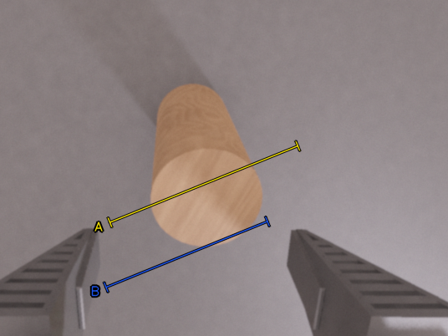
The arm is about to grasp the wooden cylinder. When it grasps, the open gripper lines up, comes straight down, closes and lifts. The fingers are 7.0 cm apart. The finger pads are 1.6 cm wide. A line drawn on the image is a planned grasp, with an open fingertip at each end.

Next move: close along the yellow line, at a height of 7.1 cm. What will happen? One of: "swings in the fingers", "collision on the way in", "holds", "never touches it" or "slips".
holds
